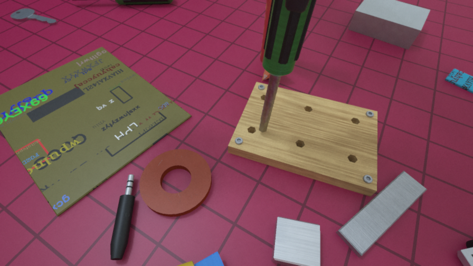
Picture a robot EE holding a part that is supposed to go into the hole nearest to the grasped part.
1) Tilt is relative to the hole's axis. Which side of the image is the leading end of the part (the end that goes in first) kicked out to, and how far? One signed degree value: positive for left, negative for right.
3°

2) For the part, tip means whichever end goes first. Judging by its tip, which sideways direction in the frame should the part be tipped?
Right

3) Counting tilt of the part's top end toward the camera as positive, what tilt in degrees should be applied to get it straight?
3°

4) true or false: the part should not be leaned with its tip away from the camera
false

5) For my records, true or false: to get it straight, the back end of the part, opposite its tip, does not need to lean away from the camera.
True

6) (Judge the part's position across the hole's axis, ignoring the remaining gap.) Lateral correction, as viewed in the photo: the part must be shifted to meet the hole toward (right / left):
Left

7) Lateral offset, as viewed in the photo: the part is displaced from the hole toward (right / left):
Right

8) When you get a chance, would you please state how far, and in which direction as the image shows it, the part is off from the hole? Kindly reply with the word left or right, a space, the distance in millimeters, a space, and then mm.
right 7.1 mm
